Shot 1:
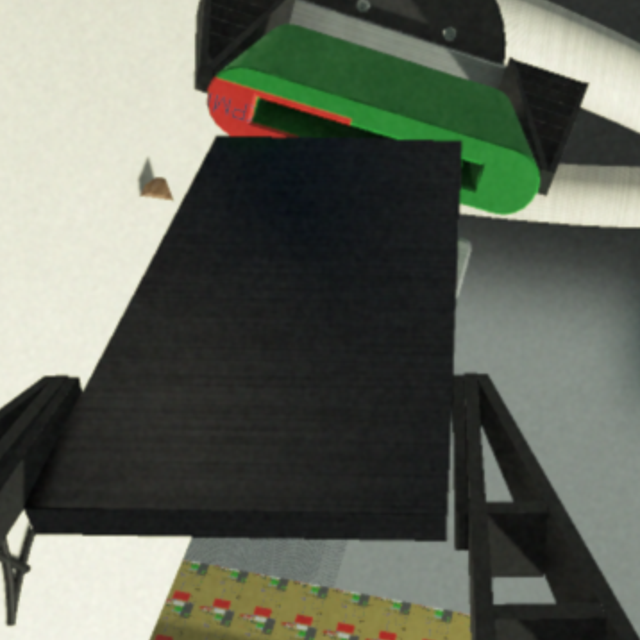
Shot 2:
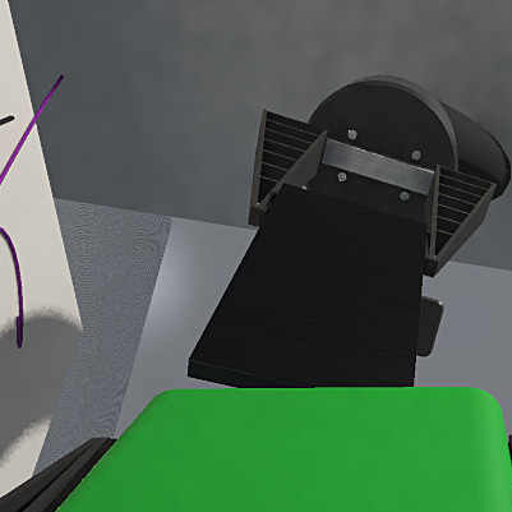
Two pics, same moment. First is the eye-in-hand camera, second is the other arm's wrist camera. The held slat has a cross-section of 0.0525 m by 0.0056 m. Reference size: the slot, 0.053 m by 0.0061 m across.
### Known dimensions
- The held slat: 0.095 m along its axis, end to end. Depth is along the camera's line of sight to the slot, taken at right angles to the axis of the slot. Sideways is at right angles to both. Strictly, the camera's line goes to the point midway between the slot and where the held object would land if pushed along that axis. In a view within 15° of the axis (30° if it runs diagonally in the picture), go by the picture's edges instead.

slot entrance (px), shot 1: (368, 144)
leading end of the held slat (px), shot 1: (340, 148)
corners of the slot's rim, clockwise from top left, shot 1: (256, 96), (482, 165), (473, 189), (250, 122)
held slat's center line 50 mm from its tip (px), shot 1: (300, 296)
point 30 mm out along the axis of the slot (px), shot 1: (357, 184)
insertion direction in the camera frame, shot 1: [-0.05, -0.36, 0.93]
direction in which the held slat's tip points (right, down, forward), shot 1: [0.00, -0.58, 0.81]
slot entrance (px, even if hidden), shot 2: (316, 417)
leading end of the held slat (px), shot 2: (301, 394)
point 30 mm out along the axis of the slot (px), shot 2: (337, 357)
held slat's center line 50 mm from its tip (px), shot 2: (335, 279)
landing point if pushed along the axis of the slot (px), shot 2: (291, 418)
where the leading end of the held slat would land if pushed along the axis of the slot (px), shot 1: (344, 136)
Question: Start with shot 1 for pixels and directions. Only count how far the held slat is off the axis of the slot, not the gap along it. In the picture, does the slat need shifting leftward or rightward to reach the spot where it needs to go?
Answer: It needs shifting rightward.
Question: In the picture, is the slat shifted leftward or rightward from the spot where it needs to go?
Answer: It's shifted leftward.
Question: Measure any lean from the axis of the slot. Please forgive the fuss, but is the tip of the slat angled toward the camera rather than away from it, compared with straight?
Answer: Yes
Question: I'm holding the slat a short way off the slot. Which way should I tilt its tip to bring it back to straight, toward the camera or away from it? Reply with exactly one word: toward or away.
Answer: away
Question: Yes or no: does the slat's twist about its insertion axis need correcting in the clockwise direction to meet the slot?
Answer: Yes
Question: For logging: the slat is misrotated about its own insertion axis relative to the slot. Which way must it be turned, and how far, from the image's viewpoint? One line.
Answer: clockwise 17.4 degrees
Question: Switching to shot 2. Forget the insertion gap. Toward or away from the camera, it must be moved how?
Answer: Toward the camera
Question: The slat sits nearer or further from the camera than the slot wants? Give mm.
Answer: Further, 2 mm.
